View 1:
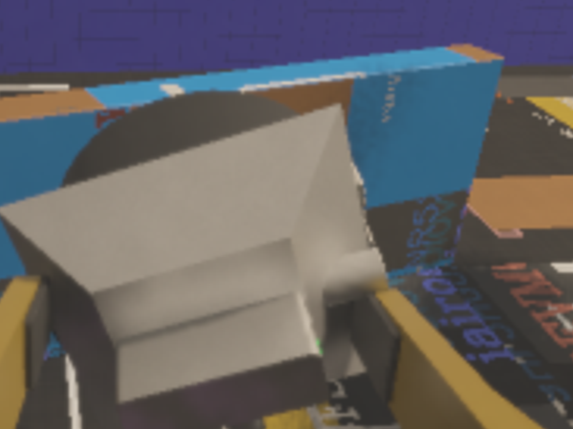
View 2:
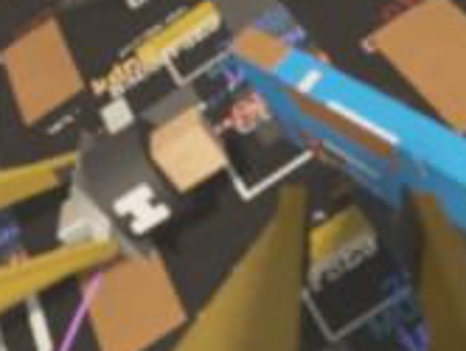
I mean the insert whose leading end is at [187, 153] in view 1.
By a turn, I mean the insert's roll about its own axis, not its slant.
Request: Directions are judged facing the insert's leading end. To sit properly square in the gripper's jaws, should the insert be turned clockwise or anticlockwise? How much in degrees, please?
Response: 19° anticlockwise
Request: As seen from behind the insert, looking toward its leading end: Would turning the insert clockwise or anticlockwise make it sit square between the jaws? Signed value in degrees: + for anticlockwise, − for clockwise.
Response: -19
